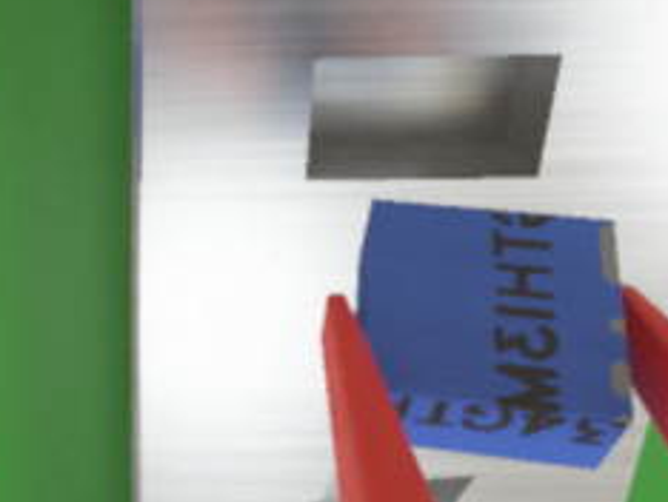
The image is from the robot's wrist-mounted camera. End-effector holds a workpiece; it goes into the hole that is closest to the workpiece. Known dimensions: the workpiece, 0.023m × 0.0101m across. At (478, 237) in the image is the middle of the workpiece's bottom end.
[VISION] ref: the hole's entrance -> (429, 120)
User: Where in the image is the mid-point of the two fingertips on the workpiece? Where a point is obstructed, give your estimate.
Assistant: (470, 308)
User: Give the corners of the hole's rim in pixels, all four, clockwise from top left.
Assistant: (314, 59), (563, 53), (538, 178), (304, 181)
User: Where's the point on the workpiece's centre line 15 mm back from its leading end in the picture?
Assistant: (480, 359)
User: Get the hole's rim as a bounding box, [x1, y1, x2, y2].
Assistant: [304, 53, 563, 181]
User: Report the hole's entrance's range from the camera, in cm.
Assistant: 13.8 cm
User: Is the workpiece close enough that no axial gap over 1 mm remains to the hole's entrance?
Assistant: no
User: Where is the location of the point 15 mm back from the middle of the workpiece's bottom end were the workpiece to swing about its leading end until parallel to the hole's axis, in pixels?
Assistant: (526, 307)
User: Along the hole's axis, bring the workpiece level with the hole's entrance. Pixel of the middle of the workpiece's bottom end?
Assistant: (424, 157)
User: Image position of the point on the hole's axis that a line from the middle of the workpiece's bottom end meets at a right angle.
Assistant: (485, 194)
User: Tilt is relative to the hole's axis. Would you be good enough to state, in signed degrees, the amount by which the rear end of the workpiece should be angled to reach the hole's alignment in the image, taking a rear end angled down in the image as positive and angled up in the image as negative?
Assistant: -27°
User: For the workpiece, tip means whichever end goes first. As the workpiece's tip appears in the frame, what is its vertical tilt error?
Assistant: Tip tilted up
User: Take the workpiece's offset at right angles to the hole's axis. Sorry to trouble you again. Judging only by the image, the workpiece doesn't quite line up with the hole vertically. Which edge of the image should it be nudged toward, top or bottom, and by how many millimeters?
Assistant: Top, 5 mm
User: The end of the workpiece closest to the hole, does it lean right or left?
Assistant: It leans right.
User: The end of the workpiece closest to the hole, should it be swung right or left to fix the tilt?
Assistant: It should be swung left.
